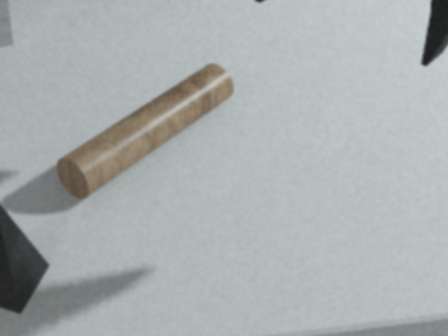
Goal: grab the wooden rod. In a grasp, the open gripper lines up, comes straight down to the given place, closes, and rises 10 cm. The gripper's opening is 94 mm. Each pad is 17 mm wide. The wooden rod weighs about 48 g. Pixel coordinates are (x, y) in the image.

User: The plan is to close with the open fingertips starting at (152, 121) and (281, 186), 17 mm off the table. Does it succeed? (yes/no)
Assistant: no
